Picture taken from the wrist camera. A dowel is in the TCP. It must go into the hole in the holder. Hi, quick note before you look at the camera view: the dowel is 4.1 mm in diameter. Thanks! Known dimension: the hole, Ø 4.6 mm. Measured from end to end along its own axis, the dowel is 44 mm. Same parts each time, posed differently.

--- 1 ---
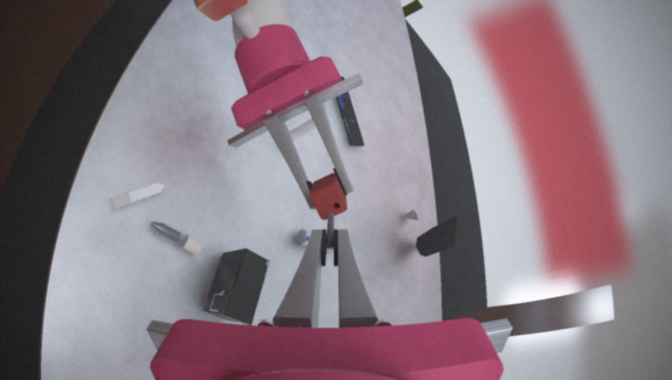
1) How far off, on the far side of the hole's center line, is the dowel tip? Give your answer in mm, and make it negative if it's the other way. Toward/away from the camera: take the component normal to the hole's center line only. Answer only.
1.0
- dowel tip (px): [331, 214]
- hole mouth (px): [336, 205]
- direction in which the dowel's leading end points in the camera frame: [0.00, -0.28, 0.96]

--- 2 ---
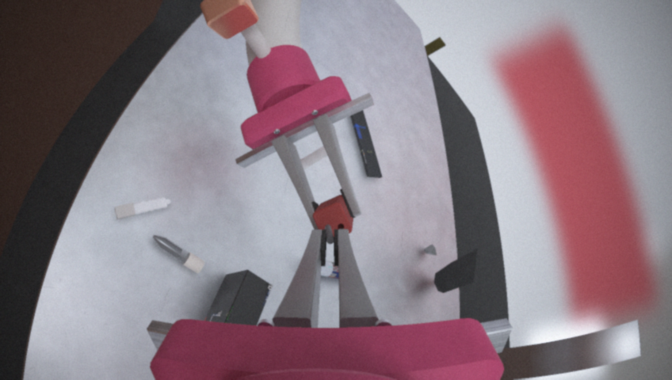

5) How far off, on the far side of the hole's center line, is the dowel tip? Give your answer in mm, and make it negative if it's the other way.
3.0
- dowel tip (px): [327, 227]
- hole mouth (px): [340, 227]
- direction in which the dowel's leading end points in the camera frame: [-0.06, -0.03, 1.00]

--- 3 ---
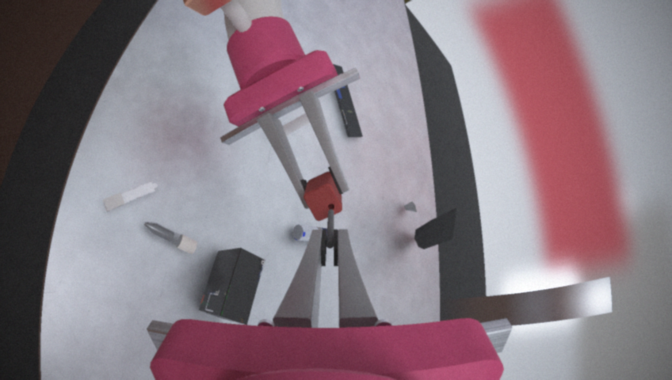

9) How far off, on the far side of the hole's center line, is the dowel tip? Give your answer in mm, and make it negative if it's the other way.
0.0
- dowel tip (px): [331, 212]
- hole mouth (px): [331, 206]
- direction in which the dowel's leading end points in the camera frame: [0.00, -0.32, 0.95]

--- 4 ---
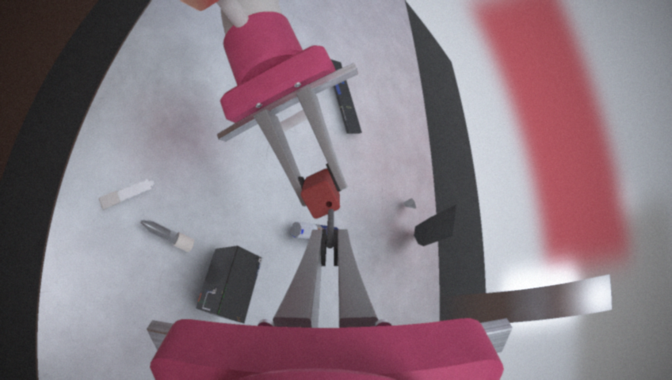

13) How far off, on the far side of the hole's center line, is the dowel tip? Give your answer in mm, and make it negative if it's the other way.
2.1
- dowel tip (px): [331, 211]
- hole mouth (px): [328, 204]
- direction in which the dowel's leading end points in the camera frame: [0.00, -0.34, 0.94]

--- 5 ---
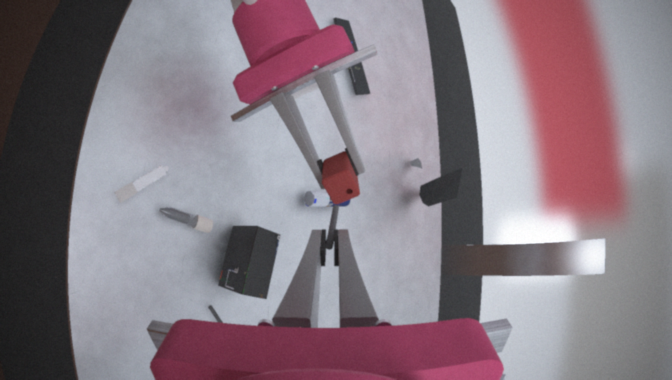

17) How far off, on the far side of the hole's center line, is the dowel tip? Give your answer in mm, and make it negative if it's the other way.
1.7
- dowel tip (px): [335, 207]
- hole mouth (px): [349, 191]
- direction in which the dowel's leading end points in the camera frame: [0.08, -0.41, 0.91]

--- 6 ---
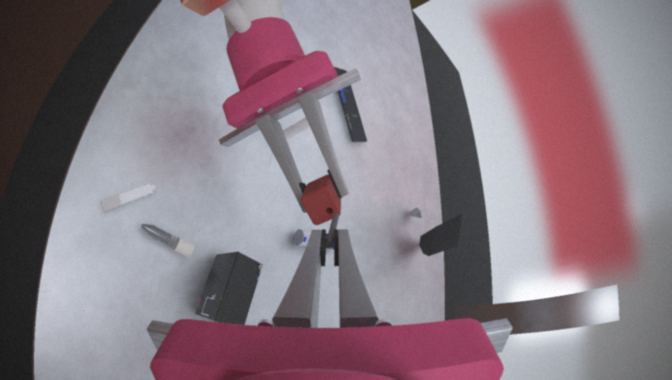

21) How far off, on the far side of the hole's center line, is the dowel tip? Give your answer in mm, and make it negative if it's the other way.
2.0
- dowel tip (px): [336, 215]
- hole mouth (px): [329, 210]
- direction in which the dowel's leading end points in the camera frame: [0.09, -0.26, 0.96]

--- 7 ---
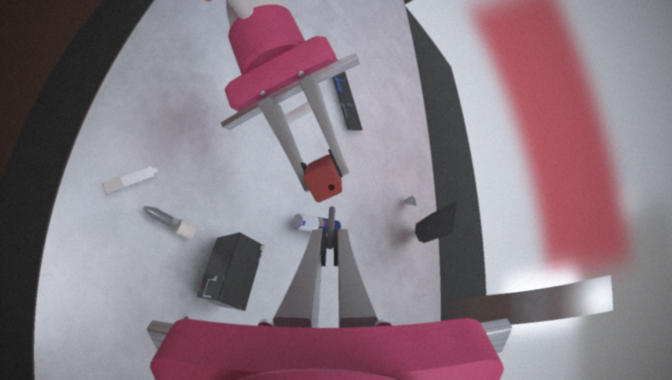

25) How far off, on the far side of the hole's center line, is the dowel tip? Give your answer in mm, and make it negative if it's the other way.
10.4
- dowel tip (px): [332, 208]
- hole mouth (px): [331, 187]
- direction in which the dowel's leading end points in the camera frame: [0.02, -0.39, 0.92]

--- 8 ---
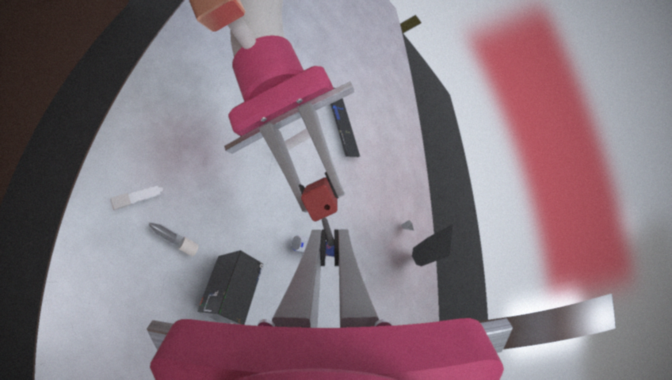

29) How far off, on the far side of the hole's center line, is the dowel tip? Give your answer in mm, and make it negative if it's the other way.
2.8
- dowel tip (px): [324, 220]
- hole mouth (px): [327, 207]
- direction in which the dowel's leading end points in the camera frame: [-0.11, -0.17, 0.98]
